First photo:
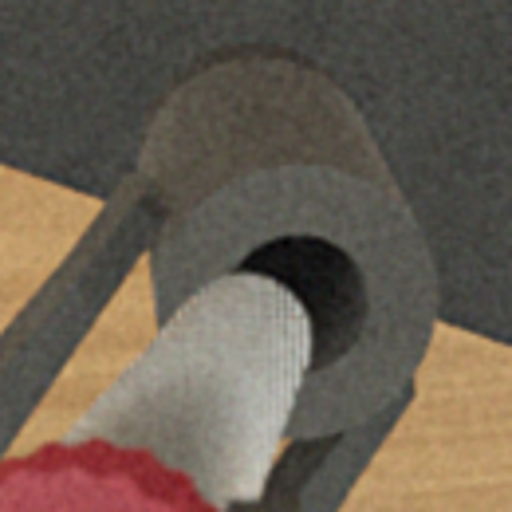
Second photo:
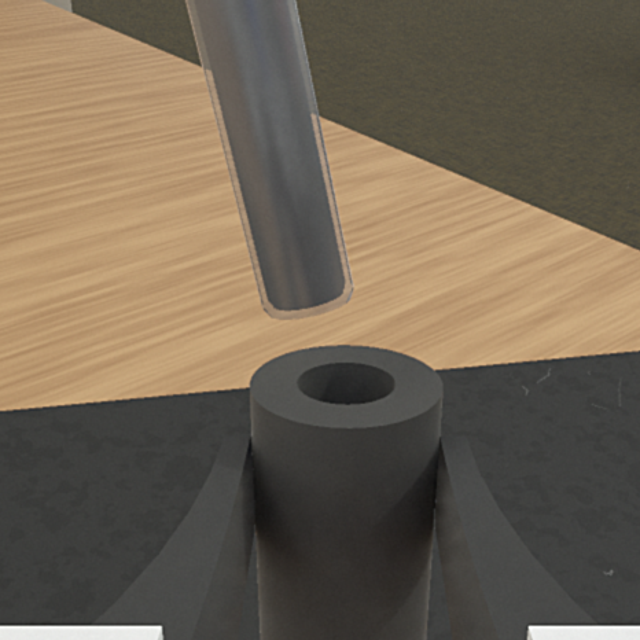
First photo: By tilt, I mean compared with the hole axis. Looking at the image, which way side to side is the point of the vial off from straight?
Right
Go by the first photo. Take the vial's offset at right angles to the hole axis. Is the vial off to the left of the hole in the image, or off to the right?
It's off to the left.
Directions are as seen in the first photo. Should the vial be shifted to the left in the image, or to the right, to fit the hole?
It should be shifted to the right.
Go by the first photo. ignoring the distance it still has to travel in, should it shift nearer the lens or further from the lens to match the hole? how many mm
further from the lens, 1.6 mm
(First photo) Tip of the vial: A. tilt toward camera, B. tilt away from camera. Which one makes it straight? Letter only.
A
